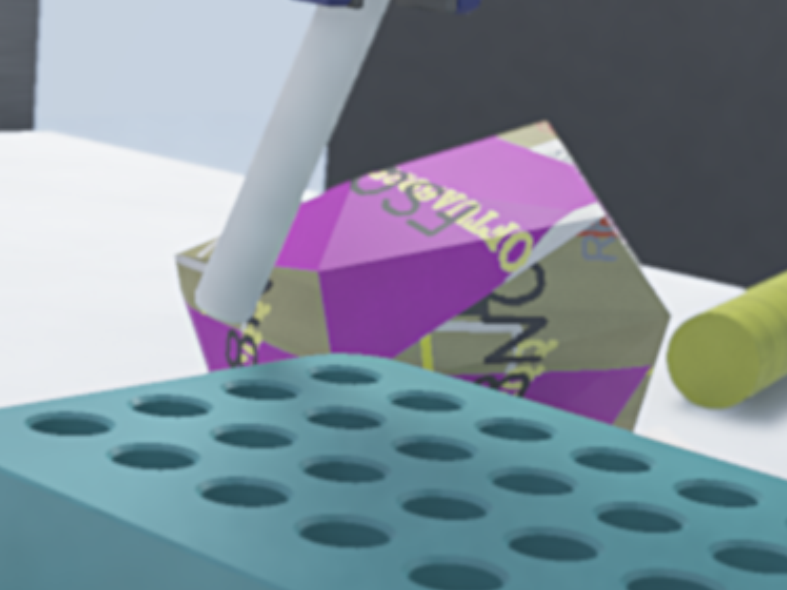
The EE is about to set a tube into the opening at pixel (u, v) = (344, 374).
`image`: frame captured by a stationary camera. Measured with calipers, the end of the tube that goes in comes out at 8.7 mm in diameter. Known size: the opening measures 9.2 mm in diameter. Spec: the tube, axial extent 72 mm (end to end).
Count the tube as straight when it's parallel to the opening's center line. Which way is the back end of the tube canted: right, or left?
It's canted right.
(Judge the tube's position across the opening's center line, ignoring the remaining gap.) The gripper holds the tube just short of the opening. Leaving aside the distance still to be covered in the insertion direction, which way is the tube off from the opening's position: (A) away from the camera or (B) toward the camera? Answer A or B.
A
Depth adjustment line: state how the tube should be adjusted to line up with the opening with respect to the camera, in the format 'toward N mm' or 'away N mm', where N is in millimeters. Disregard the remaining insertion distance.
toward 21.1 mm
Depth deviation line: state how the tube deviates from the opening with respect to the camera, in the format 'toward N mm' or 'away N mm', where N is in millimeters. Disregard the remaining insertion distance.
away 21.1 mm
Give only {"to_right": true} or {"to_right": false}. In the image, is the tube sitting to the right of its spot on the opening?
{"to_right": false}
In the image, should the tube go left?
No
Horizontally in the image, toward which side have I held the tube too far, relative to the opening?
The left.
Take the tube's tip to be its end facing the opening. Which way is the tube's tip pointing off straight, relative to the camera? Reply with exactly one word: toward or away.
away
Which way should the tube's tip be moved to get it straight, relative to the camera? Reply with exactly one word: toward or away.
toward
